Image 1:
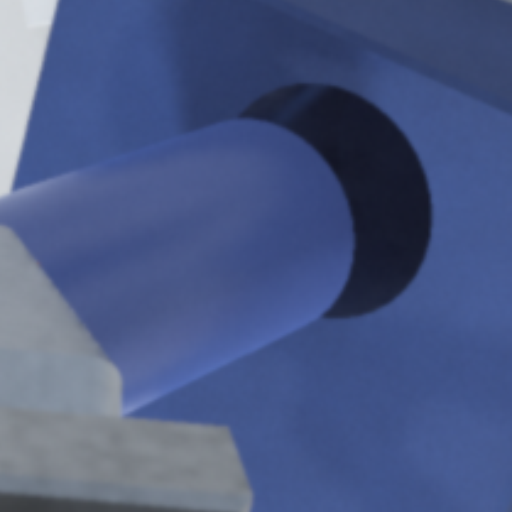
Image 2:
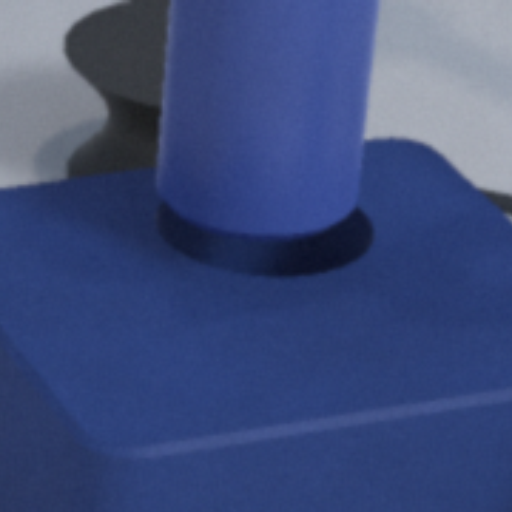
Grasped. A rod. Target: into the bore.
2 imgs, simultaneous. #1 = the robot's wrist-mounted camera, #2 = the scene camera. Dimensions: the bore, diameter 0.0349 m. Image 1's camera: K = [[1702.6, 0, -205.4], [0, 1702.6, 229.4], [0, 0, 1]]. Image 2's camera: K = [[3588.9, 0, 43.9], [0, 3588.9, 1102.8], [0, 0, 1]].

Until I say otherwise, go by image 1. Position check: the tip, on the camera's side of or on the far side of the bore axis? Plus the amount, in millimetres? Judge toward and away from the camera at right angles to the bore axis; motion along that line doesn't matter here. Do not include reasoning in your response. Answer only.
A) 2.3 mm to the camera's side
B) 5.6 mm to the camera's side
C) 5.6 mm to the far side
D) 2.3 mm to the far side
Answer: C

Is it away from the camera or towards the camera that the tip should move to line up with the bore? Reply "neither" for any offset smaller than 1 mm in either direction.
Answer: towards
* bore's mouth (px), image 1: [318, 202]
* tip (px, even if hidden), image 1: [261, 223]
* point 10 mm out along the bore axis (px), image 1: [279, 218]
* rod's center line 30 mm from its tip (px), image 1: [136, 275]
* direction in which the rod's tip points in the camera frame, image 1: [0.73, -0.23, 0.64]
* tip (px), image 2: [255, 200]
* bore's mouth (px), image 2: [264, 225]
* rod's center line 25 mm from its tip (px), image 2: [270, 47]
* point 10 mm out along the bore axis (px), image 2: [270, 166]
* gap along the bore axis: 6.6 mm
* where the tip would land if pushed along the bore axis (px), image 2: [251, 239]
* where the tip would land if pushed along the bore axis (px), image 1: [286, 212]
